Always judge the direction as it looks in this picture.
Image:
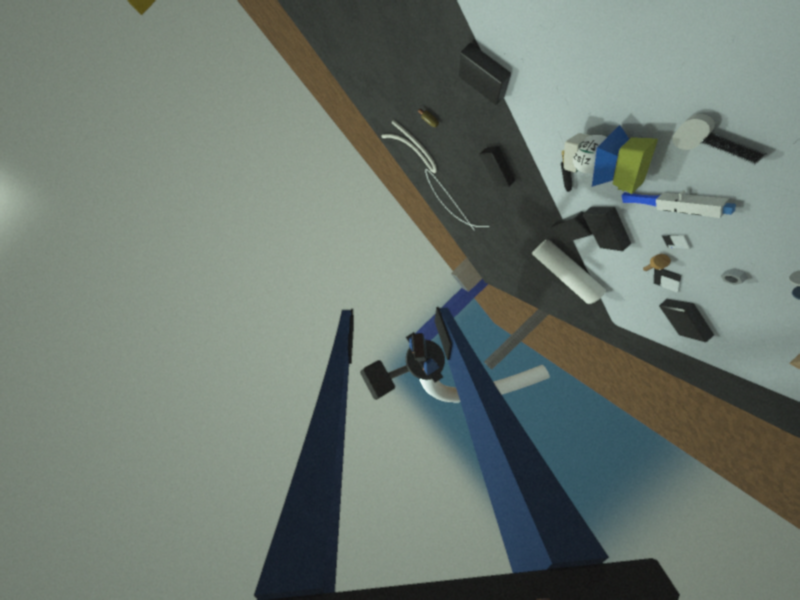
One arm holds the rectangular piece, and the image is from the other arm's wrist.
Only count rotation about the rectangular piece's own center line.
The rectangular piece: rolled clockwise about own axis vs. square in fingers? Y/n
yes
